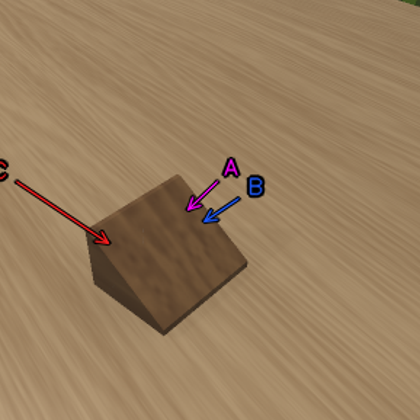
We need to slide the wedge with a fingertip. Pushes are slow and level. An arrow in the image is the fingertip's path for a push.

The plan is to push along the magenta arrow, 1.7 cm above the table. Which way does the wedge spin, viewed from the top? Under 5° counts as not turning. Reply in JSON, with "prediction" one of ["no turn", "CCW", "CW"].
{"prediction": "no turn"}
